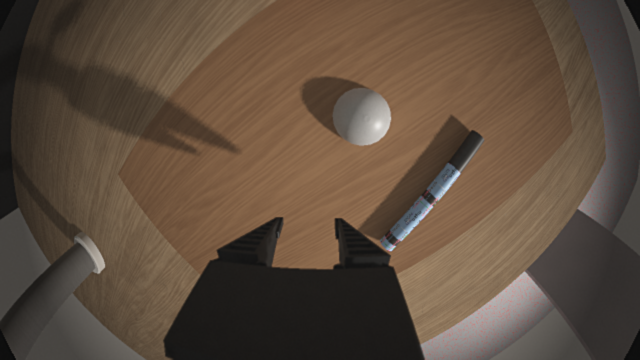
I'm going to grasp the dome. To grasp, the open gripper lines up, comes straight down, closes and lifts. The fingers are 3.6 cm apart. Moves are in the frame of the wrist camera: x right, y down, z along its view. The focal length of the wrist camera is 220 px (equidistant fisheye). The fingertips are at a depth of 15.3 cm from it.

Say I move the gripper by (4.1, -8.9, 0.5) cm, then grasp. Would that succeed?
No
